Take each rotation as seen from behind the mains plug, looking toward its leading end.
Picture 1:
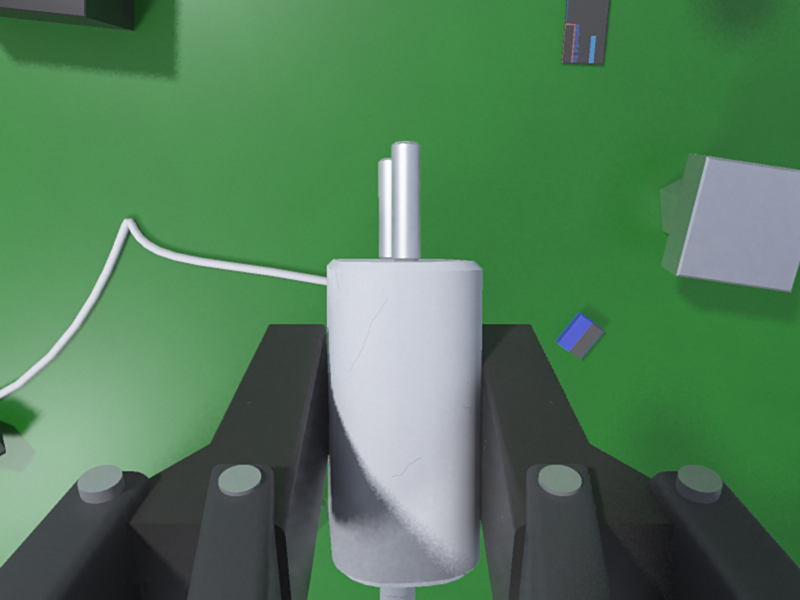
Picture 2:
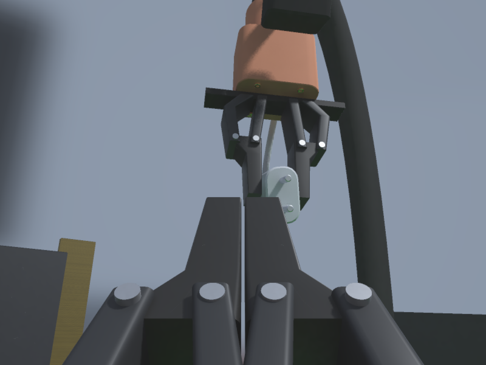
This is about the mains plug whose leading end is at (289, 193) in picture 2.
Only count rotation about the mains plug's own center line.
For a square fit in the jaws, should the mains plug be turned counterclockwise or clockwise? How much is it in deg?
Counterclockwise, 7 degrees
